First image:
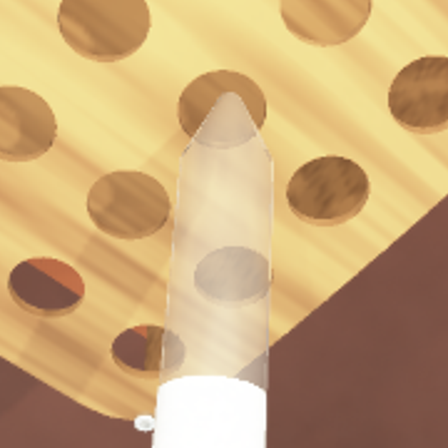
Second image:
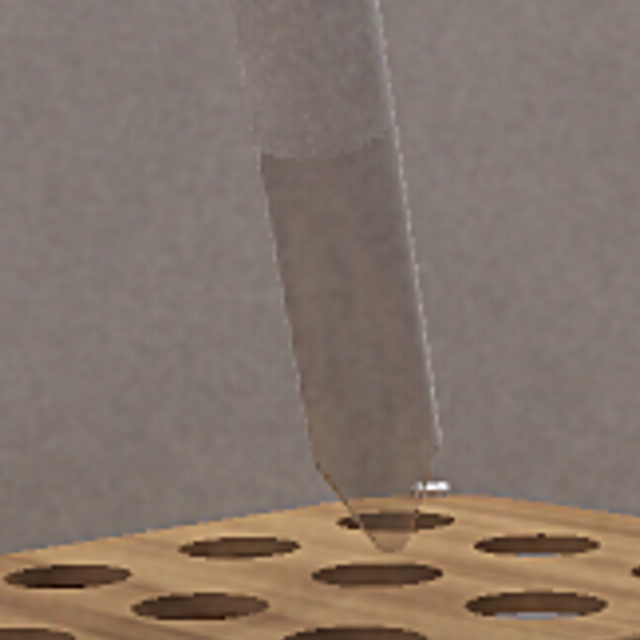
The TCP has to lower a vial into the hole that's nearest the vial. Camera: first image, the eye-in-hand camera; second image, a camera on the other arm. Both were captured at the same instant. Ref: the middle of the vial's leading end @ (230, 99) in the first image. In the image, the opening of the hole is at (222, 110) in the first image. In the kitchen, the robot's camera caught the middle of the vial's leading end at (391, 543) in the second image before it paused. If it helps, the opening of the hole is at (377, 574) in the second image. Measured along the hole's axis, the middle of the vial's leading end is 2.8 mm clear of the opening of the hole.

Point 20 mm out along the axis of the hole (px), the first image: (226, 175)
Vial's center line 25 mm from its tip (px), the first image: (222, 236)
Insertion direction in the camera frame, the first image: [0.02, -0.46, 0.89]
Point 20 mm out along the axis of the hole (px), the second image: (374, 390)
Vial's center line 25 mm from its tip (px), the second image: (359, 343)
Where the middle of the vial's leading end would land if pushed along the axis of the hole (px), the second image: (392, 568)
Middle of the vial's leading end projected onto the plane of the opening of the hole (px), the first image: (229, 91)
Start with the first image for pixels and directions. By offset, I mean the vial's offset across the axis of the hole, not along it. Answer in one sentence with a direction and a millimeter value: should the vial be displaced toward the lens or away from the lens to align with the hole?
It should be displaced 3 mm away from the lens.
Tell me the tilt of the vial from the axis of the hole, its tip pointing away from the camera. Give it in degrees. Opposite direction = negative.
-23
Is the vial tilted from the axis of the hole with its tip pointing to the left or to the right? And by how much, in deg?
6° right
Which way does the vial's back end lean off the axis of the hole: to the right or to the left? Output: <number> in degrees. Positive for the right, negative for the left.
-6
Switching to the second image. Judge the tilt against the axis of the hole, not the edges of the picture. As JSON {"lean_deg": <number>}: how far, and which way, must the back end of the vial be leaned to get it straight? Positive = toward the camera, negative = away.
{"lean_deg": -23}
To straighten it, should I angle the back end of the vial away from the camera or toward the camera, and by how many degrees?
Away from the camera, 23 degrees
